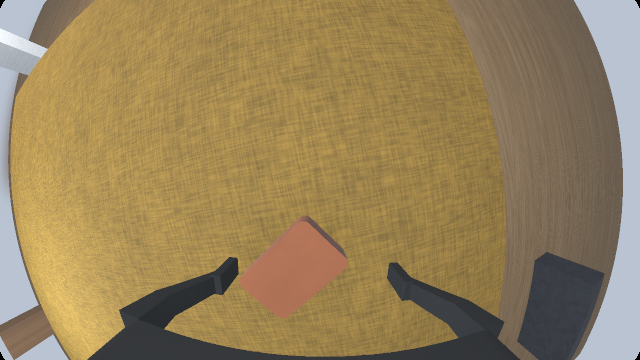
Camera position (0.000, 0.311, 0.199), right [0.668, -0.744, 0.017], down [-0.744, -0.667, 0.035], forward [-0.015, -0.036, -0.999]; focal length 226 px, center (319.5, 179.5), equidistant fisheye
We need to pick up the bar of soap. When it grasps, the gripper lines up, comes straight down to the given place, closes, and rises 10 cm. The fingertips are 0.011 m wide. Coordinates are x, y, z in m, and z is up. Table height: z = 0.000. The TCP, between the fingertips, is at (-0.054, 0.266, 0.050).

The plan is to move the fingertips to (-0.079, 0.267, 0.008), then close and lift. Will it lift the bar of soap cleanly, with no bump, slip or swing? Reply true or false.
true

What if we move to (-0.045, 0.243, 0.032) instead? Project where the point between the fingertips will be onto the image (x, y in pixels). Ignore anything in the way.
(342, 271)

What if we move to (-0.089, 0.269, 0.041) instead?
(280, 292)

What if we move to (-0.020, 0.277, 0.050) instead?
(333, 228)
